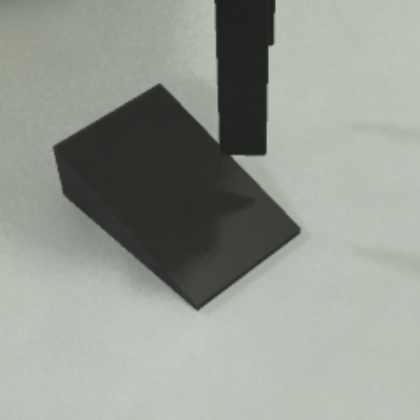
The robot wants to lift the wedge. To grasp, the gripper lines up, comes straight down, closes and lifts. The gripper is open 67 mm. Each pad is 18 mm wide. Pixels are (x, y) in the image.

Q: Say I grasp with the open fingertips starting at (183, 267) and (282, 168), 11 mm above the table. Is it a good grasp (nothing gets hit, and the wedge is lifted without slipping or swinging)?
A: No
